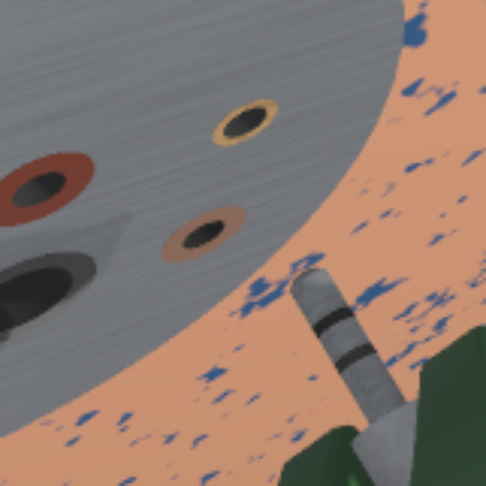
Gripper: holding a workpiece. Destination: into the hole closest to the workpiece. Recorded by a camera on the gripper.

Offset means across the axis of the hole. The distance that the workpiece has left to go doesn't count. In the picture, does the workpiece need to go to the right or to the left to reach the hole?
It needs to go to the right.
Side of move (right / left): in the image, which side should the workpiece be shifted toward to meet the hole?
Right
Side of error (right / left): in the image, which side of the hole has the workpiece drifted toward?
Left
